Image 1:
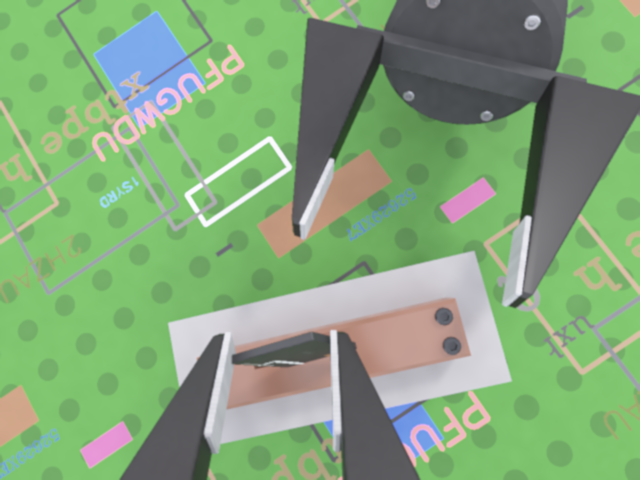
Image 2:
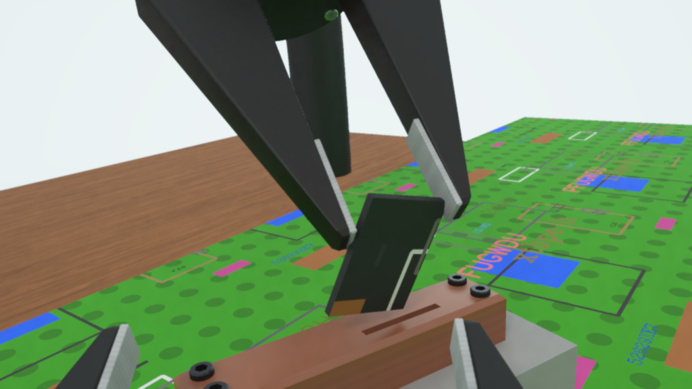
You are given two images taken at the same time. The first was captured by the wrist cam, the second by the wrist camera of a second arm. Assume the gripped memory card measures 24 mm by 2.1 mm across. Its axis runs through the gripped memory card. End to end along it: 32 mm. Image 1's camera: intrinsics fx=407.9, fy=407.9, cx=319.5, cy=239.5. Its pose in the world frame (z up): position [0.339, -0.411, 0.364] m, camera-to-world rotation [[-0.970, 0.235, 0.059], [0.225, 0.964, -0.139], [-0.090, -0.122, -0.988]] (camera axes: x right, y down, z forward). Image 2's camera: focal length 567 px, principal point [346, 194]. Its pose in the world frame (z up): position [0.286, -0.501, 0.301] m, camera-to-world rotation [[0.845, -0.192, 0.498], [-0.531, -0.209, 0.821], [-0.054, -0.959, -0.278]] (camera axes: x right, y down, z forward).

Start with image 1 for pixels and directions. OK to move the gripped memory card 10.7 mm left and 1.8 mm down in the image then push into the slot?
Not yet. Swing the gripped memory card's back end 19° right and 11° down in the image, pivoting on its leading end. Twist it 2° clockwise, as seen from its back end. Then make that move, and slide it straight in.
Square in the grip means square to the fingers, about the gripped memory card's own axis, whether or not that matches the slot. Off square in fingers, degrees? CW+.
-11°
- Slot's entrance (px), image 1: [289, 357]
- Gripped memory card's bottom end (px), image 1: [321, 355]
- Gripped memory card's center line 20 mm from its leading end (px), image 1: [291, 351]
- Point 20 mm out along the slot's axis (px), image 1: [277, 369]
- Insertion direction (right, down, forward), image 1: [0.09, 0.12, 0.99]
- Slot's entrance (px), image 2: [402, 318]
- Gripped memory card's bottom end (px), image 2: [365, 310]
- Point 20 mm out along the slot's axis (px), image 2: [400, 247]
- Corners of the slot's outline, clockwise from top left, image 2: [360, 331], [435, 303], [441, 306], [366, 335]
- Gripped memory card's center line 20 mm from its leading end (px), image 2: [392, 241]
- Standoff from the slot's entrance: 5.5 mm
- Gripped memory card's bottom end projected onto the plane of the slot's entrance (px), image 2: [366, 330]
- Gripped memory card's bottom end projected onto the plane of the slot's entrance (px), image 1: [322, 352]
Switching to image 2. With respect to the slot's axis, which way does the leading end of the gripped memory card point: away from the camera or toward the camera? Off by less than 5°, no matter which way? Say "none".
none
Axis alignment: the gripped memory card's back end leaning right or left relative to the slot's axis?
Right
